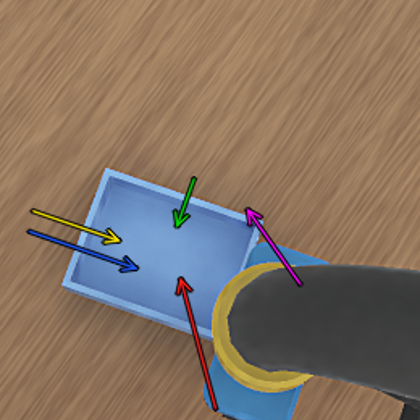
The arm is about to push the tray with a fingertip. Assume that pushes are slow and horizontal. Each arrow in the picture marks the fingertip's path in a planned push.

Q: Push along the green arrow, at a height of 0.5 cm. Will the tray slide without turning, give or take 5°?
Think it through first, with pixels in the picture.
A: The push goes from [194, 178] to [177, 225].
In the picture, it goes mostly down.
The center of mass is at [164, 257].
The push's line passes through the center of mass.
Pushing down, through the center of mass, slides it with almost no turn.
Answer: Yes
